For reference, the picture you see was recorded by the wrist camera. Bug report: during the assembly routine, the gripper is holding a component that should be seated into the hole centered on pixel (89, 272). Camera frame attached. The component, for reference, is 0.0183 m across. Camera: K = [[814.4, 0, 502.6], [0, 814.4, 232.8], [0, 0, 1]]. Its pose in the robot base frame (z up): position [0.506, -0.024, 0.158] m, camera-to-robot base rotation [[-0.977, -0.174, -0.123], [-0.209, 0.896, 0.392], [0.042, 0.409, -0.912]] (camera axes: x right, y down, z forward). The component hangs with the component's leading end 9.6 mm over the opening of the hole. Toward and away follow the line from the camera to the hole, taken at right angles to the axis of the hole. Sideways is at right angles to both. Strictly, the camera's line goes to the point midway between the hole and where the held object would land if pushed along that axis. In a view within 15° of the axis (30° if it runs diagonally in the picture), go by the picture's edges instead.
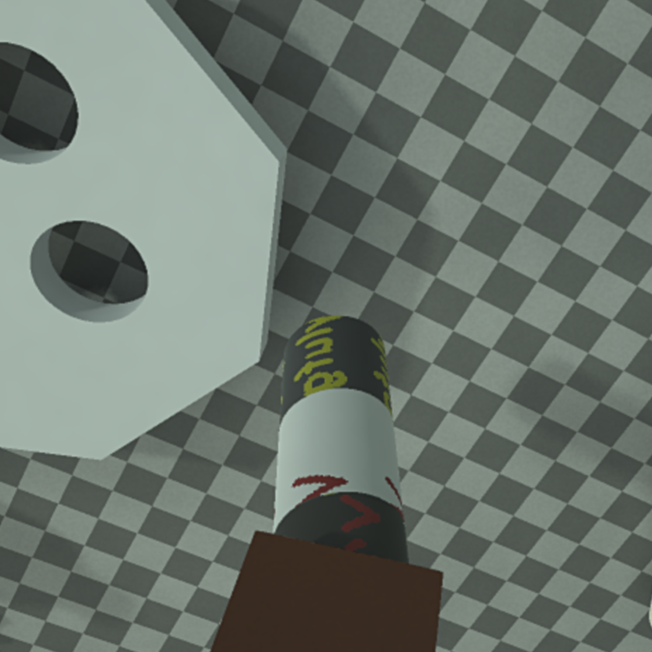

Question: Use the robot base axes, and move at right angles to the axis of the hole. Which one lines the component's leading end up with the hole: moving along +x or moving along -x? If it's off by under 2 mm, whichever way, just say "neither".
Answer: +x
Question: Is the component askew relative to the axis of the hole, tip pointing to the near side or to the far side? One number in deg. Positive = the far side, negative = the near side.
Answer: 0
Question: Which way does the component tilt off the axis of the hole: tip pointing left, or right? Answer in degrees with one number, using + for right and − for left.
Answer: -11
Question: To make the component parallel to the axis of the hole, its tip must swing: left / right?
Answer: right
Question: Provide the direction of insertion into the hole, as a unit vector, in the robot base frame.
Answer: [0.00, 0.00, -1.00]
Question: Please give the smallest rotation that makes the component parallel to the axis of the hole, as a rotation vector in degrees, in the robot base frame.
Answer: [4, 10, 0]
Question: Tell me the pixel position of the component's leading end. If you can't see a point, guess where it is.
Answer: (335, 354)
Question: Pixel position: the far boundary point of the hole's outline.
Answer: (68, 315)
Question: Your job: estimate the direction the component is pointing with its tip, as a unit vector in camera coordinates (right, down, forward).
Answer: [-0.19, -0.50, 0.85]
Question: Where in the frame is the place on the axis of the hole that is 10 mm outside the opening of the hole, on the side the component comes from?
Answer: (65, 298)
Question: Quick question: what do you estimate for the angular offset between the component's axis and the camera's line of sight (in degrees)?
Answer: 38
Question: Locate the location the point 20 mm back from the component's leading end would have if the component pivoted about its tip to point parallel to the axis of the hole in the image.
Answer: (317, 422)
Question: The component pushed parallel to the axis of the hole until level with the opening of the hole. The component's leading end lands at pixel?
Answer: (342, 328)
